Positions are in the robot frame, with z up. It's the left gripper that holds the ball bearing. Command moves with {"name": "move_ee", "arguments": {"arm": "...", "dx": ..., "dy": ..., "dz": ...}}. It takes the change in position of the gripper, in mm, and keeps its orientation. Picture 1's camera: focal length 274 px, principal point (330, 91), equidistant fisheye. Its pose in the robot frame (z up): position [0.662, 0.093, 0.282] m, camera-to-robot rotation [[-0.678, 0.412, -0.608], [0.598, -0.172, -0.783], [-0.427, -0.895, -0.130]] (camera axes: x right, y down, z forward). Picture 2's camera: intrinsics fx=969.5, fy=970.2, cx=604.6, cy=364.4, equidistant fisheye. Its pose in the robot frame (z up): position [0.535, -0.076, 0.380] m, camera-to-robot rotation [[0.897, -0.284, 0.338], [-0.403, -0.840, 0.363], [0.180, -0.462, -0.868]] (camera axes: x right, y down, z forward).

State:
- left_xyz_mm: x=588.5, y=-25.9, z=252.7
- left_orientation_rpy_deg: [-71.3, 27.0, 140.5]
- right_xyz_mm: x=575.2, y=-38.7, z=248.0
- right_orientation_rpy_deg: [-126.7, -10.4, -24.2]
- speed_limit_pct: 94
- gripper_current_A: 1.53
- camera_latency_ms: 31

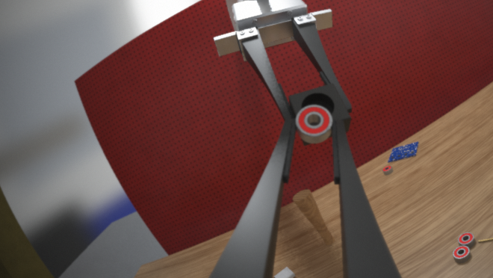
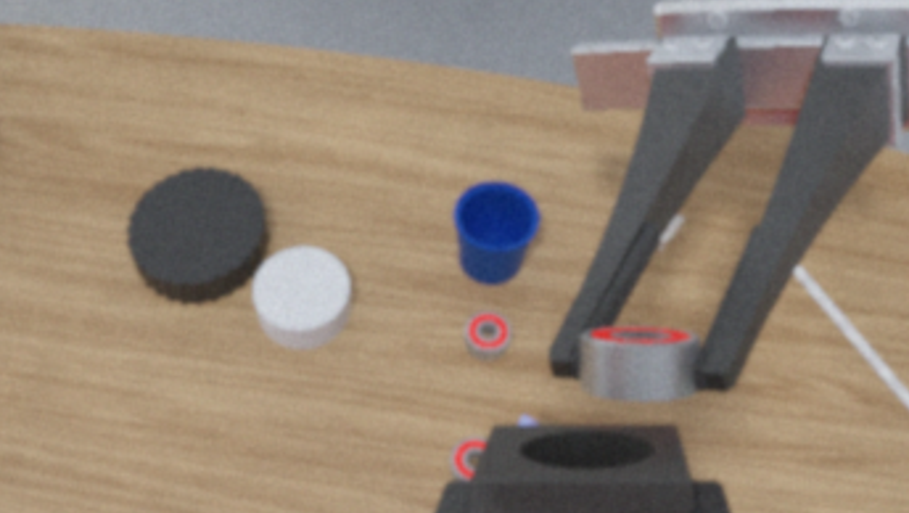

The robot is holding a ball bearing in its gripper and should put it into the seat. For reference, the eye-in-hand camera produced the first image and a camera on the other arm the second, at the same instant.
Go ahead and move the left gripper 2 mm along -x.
{"name": "move_ee", "arguments": {"arm": "left", "dx": -2.0, "dy": 0.0, "dz": 0.0}}
